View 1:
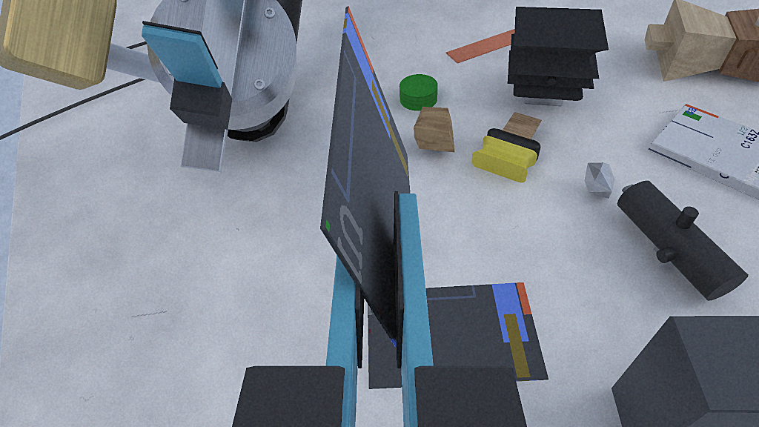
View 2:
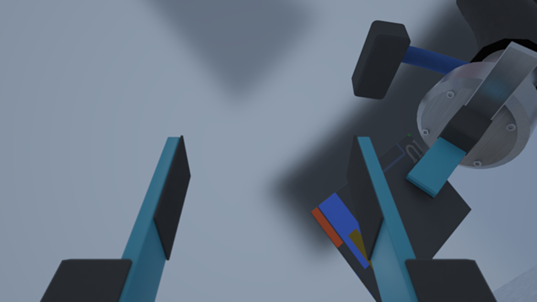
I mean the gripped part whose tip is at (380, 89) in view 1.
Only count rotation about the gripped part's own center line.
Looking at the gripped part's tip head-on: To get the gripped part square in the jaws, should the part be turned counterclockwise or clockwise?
counterclockwise

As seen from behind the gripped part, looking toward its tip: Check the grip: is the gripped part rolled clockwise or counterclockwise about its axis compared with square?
counterclockwise
